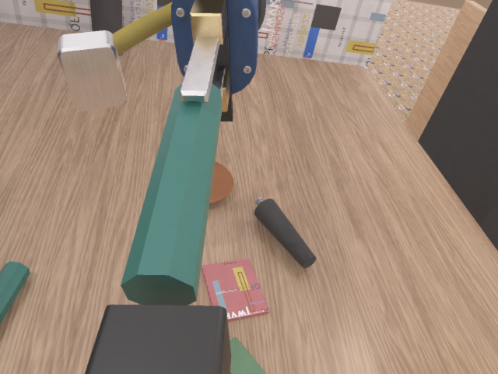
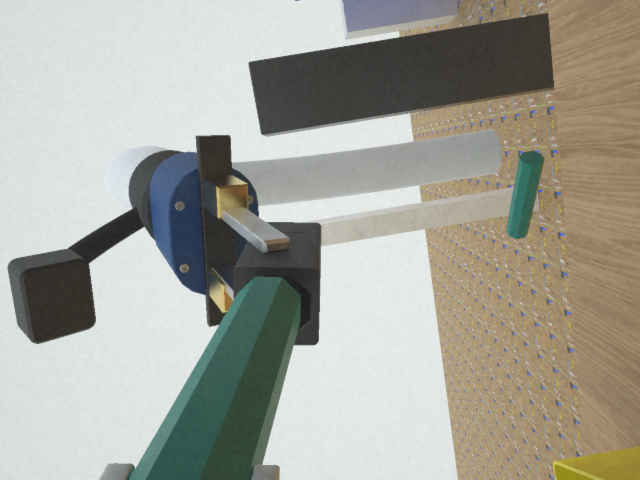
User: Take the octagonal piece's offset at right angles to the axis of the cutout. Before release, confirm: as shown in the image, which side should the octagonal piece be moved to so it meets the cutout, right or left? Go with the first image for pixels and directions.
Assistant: Right
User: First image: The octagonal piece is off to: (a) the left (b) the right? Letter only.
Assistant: a
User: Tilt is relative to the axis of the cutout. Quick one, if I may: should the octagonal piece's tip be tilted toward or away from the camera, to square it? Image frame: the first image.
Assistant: Toward
